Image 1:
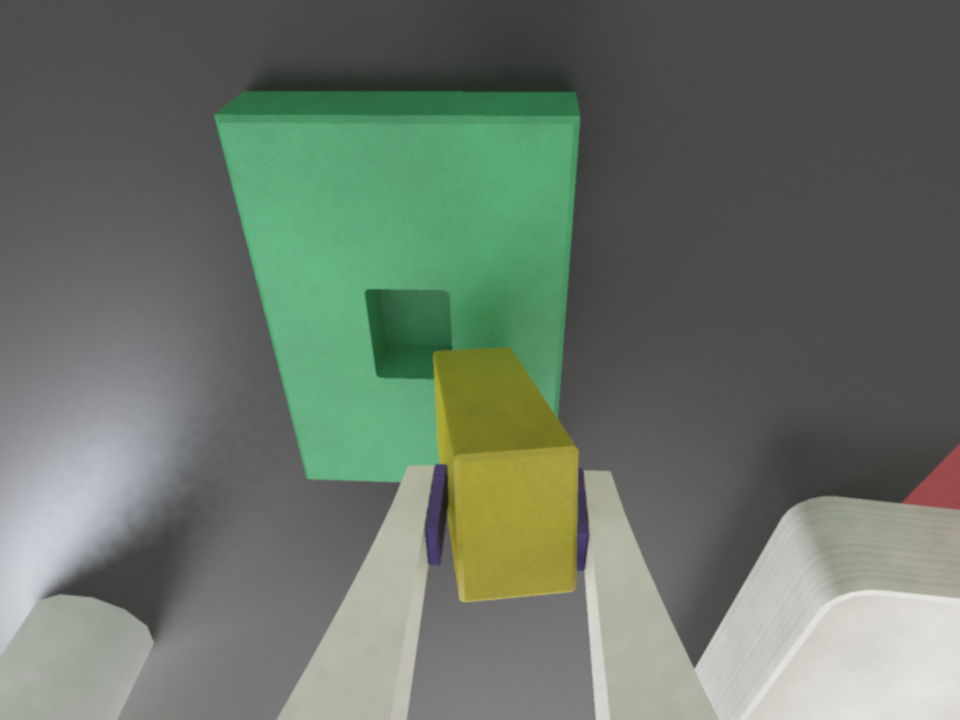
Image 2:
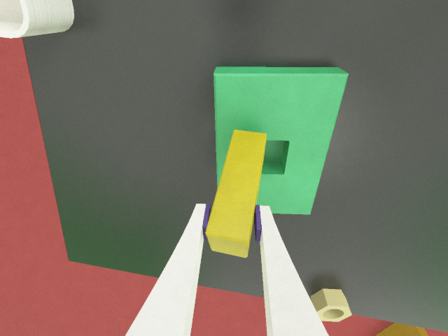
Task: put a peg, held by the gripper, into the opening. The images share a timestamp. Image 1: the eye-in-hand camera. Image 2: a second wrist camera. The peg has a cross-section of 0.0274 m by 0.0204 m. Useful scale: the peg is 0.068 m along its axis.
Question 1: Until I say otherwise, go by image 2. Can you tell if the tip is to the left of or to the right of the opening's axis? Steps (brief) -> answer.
Tip at (249, 145), opening at (271, 158)
Gap along the axis ≈ 7.4 mm
Pushed straight in, it lands at (249, 139)
Its miss has a component of 19.5 px left
Scale that way ≈ 1.45 px/mm
Offset = 19.5 / 1.45 = 13.4 mm
So: left
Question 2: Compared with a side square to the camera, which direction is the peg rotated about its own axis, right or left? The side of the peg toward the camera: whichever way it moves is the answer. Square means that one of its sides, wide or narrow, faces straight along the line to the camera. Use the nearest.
left
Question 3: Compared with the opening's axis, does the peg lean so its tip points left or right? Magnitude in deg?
14° right
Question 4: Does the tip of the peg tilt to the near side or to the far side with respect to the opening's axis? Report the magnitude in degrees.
19° to the near side
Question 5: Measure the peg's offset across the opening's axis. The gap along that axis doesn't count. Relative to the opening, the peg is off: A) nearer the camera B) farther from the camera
A
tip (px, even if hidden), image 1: (474, 398)
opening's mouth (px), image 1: (411, 336)
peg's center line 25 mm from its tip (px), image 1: (486, 433)
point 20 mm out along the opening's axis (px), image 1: (398, 384)
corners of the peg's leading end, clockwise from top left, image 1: (436, 353), (508, 349), (509, 440), (441, 445)
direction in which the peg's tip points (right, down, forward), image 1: [-0.12, -0.27, 0.95]
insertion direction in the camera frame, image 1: [0.05, -0.61, 0.79]
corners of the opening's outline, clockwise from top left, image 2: (258, 140), (289, 140), (284, 174), (255, 173)
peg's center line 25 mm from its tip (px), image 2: (242, 176)
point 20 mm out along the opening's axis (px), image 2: (275, 174)
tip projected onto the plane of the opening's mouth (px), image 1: (475, 380)
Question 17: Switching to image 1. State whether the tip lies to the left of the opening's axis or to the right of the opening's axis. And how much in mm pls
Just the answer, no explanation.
19.1 mm right
